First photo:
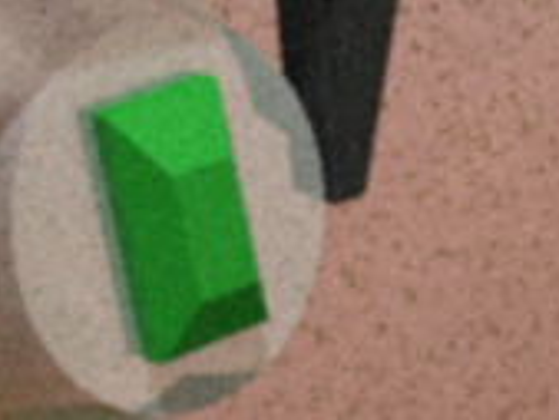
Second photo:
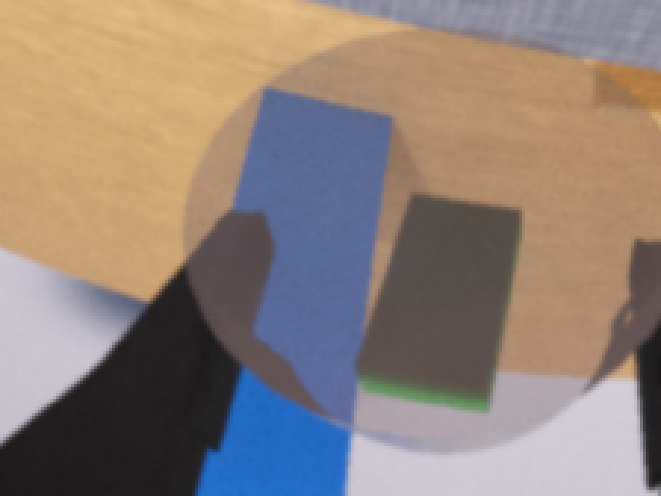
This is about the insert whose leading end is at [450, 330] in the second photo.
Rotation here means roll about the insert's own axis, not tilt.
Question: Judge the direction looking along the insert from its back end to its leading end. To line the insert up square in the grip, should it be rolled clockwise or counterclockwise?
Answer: Counterclockwise
